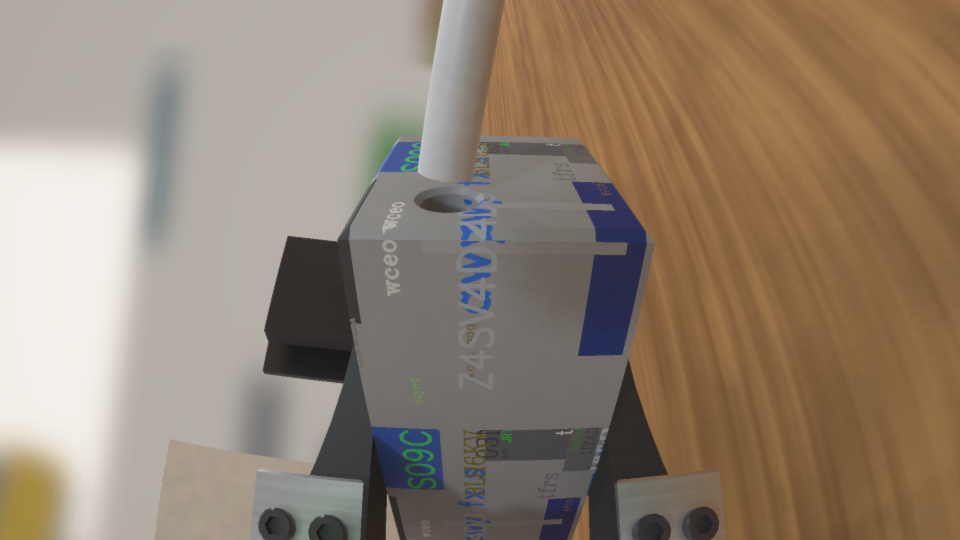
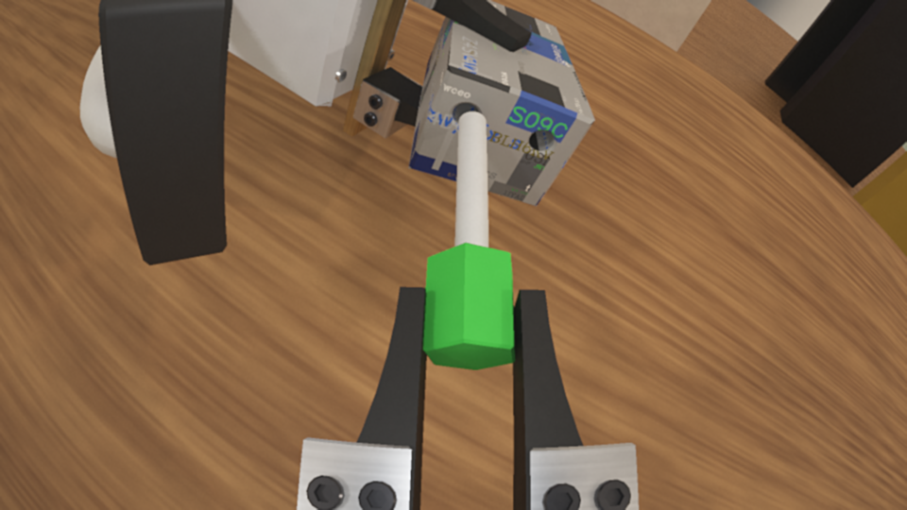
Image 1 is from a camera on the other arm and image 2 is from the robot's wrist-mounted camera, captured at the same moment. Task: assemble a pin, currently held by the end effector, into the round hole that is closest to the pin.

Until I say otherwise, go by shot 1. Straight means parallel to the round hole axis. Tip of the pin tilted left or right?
Left
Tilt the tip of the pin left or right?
Right
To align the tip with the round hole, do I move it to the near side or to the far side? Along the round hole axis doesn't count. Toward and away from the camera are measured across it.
Near side
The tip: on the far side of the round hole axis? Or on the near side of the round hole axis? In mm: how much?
1.7 mm to the far side
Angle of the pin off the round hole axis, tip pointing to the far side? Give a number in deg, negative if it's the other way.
-3
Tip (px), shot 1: (445, 173)
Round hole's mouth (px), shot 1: (449, 198)
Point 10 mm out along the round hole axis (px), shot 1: (448, 119)
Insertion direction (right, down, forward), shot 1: [-0.01, 0.86, 0.50]
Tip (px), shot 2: (472, 121)
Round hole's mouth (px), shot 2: (465, 115)
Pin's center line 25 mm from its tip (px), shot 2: (472, 198)
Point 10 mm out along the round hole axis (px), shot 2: (465, 137)
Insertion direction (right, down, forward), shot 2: [0.03, -0.76, 0.65]
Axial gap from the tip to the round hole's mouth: 2.7 mm
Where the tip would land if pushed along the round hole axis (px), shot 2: (472, 116)
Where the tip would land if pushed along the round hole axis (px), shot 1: (445, 193)
